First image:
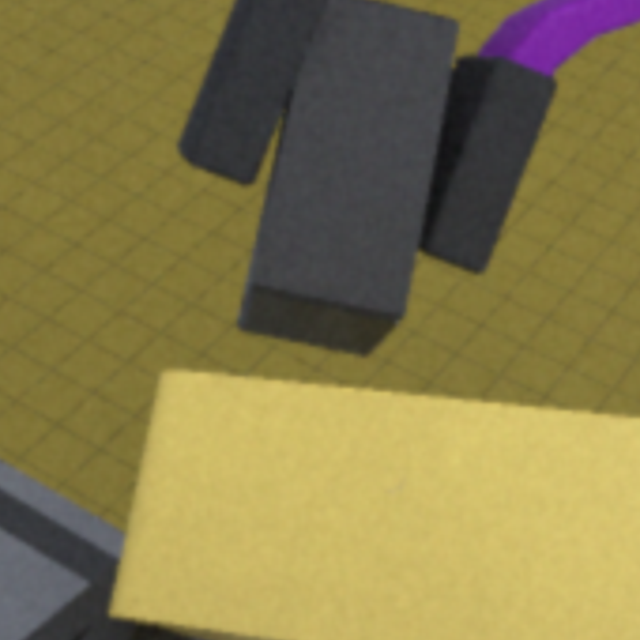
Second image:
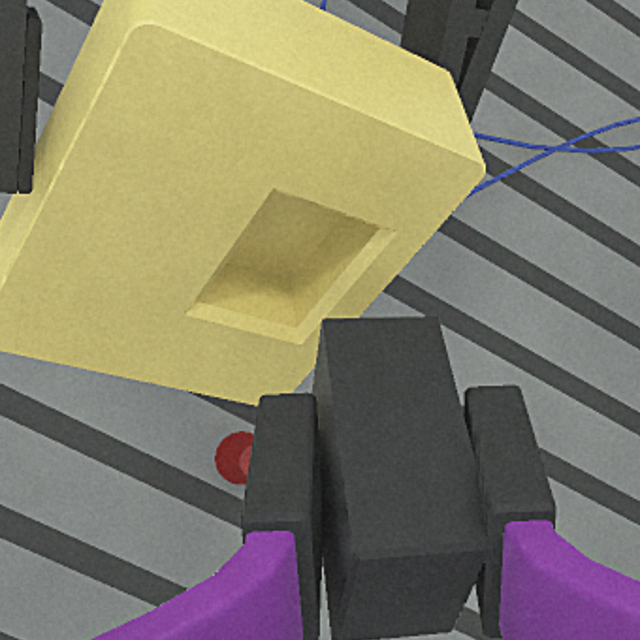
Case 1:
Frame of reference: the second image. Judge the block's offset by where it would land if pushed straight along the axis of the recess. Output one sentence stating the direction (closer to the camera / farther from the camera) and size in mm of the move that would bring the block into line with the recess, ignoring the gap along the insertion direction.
Move it 6.9 mm closer to the camera.
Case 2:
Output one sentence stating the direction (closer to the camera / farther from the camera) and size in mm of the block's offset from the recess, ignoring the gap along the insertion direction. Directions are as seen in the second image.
The block is 6.9 mm farther from the camera.
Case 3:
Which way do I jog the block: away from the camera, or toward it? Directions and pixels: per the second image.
toward
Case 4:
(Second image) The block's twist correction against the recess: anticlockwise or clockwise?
The twist correction is clockwise.
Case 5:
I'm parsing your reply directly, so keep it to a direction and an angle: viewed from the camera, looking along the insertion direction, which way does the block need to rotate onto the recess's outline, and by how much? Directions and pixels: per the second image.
clockwise 25°
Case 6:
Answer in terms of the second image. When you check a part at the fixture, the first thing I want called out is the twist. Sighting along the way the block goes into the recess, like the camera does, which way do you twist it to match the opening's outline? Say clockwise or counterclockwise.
clockwise
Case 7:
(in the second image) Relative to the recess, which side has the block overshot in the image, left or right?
Right
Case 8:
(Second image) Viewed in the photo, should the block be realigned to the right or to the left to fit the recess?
Left
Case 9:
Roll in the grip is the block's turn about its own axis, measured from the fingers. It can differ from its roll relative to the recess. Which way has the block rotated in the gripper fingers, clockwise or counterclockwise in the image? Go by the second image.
Clockwise
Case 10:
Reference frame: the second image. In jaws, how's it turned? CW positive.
+9°
